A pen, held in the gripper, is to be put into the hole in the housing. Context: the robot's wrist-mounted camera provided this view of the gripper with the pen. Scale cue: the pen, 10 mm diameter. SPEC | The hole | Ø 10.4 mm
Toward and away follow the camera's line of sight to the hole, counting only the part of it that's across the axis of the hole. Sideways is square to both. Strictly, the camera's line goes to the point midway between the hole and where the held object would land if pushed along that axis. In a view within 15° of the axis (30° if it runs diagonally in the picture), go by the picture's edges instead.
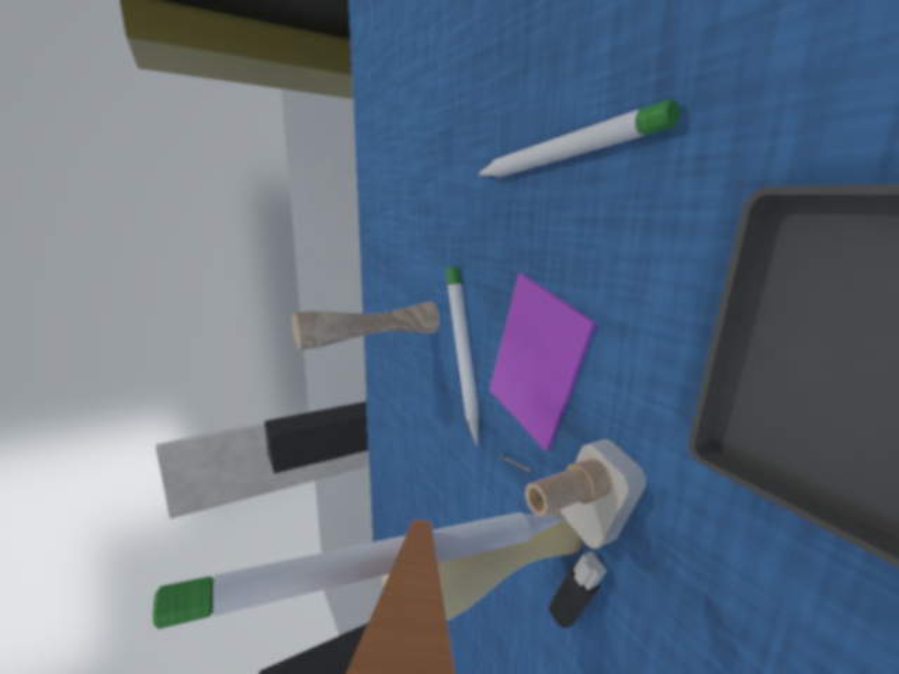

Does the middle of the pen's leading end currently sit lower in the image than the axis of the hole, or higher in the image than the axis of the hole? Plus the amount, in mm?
lower, 10.2 mm
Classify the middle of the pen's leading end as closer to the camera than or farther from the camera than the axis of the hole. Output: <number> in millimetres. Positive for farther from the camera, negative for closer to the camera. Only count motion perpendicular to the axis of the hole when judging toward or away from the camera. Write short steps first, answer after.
Leading end at (565, 517), hole at (535, 500)
Gap along the axis ≈ 7.0 mm
Pushed straight in, it lands at (578, 511)
Its miss has a component of 34.4 px closer to the camera
Scale that way ≈ 1.41 px/mm
Offset = 34.4 / 1.41 = 24.4 mm
Answer: -24.4
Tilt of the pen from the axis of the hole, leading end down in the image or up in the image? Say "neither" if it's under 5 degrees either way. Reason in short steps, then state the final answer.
Leading end at (565, 517)
50 mm back along its center line: (448, 543)
If it were straight, that would be at (452, 563)
The difference has a component of 20.8 px up in the image
At about 3.27 px/mm, that's 20.8 / 3.27 = 6.4 mm
Its back end leans asin(6.4 / 50) = 7° that way, so its leading end points down in the image
Answer: down
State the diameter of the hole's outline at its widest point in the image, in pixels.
25 px
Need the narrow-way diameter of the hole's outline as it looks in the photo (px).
13 px
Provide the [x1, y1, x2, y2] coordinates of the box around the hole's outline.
[528, 488, 543, 512]
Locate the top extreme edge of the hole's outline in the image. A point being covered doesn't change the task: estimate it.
(530, 488)
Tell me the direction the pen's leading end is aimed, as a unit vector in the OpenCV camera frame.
[0.90, -0.01, 0.44]
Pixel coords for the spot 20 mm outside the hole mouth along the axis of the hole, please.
(498, 513)
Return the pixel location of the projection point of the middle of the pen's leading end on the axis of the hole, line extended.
(523, 504)
